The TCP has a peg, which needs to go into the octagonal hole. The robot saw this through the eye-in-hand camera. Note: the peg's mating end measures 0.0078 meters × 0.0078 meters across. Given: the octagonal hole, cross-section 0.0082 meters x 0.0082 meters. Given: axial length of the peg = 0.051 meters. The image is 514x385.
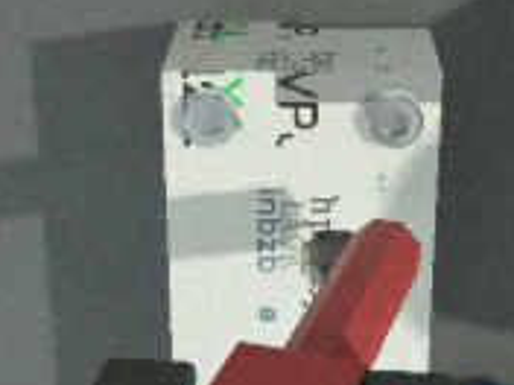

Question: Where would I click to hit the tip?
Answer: [386, 251]

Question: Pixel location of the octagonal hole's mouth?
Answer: [333, 261]

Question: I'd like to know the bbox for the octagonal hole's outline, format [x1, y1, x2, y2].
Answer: [300, 231, 366, 291]

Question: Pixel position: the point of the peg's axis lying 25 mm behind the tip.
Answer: [330, 353]

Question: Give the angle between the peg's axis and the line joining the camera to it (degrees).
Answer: 27°

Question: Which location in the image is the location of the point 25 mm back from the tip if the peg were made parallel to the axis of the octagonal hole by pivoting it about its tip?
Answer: [398, 353]

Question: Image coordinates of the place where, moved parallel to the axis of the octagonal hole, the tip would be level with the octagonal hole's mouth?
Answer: [380, 202]

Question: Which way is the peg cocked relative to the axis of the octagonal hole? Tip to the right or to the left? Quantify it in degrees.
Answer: right, 15°

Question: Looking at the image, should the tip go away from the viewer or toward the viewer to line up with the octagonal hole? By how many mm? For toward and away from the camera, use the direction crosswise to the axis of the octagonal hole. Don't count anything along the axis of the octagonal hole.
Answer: away, 7.3 mm
